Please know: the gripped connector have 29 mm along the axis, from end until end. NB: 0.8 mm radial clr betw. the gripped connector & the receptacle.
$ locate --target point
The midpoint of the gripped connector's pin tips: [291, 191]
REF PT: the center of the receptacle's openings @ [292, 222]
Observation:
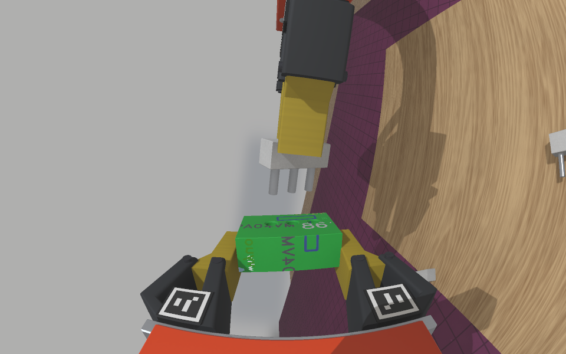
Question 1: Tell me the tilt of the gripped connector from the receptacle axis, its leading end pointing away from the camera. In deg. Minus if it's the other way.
7.0
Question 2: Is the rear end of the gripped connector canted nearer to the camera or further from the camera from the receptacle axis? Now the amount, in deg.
nearer, 7.0 deg
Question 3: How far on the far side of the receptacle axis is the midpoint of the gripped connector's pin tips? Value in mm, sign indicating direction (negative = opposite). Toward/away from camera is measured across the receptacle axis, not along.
5
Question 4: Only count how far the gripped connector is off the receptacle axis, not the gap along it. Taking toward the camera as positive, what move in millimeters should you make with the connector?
5 mm
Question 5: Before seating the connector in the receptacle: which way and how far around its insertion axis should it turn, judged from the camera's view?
clockwise 28.4°
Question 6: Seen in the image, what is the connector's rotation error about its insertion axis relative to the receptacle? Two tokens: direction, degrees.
anticlockwise 28.4
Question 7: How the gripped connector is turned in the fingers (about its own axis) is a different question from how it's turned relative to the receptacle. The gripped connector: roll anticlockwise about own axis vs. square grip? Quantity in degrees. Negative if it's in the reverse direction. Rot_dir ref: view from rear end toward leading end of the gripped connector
28.4
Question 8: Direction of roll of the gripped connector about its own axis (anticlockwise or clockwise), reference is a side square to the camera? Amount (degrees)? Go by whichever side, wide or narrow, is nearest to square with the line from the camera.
anticlockwise, 35.2 deg
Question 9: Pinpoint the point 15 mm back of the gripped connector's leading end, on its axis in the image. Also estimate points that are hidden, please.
[294, 166]
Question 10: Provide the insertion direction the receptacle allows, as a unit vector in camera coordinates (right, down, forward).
[0.03, 0.99, 0.14]
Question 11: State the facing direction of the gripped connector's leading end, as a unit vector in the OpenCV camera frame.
[-0.10, 0.96, 0.26]
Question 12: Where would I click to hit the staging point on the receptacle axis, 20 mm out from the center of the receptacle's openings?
[291, 187]
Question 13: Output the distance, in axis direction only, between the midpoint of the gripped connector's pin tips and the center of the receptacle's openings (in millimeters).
17 mm
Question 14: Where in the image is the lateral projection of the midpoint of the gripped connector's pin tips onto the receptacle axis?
[292, 193]
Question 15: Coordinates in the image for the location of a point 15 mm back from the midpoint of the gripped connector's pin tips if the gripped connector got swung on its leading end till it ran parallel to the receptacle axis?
[290, 165]
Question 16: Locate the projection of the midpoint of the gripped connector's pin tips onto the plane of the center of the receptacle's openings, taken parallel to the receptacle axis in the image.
[292, 219]
